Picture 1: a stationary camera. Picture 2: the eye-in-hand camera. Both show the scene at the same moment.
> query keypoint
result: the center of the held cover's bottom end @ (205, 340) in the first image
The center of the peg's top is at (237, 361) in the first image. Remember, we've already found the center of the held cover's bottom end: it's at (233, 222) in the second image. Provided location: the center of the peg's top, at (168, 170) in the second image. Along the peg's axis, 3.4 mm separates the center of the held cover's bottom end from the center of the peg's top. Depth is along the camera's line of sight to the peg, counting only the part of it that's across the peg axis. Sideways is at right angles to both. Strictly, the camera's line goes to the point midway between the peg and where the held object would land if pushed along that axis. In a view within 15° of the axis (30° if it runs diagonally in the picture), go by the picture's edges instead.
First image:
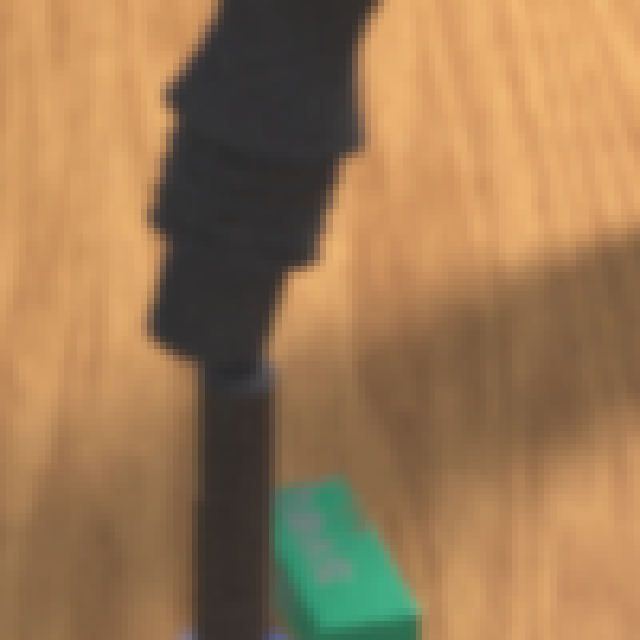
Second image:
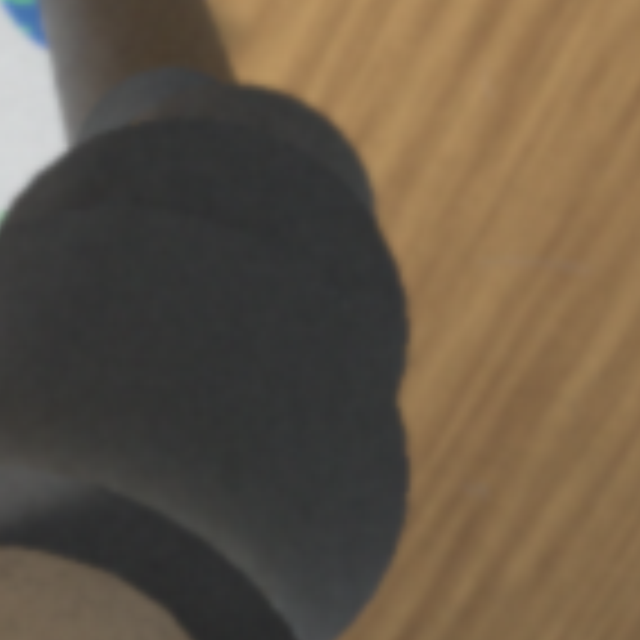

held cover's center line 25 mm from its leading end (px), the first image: (244, 194)
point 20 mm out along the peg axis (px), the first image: (238, 251)
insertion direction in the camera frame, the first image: [0.03, 0.85, 0.53]
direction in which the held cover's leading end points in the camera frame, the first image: [-0.20, 0.90, 0.40]
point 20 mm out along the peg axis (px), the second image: (199, 277)
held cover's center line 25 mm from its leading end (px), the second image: (169, 377)
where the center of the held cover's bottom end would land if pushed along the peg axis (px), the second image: (227, 205)
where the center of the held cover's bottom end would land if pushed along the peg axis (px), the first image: (205, 359)

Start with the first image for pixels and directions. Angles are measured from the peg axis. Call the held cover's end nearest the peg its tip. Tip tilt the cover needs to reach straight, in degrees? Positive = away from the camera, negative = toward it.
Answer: +9°

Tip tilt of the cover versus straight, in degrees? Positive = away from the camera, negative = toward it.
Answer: -9°

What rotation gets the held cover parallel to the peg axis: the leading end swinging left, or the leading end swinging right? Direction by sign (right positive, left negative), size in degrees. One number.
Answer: 13

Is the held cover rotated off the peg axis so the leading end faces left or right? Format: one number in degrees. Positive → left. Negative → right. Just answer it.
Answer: 13
